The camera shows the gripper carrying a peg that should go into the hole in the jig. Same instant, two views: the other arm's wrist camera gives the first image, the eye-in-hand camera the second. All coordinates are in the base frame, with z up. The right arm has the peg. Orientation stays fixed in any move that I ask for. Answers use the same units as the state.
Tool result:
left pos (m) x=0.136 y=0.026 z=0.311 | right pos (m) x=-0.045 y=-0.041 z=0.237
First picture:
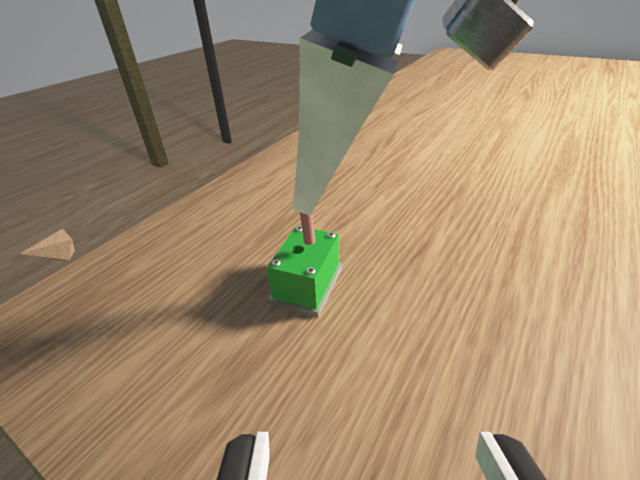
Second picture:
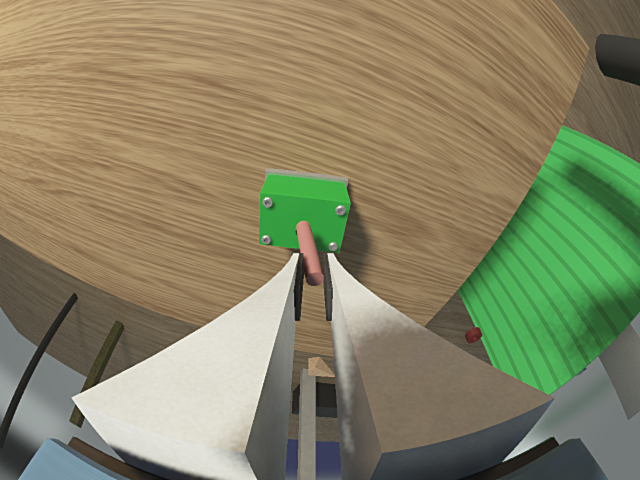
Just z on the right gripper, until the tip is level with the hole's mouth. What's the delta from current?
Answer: x=0.000 y=0.000 z=-0.011
